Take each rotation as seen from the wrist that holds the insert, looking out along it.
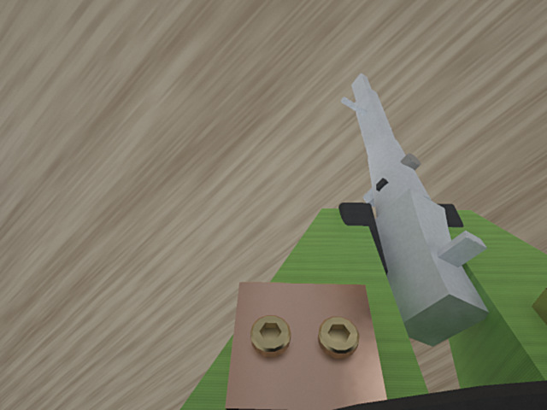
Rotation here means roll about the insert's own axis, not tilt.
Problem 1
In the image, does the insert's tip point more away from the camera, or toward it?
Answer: Away
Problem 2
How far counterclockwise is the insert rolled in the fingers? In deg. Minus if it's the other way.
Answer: -32
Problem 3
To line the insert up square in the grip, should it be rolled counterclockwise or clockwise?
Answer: Counterclockwise
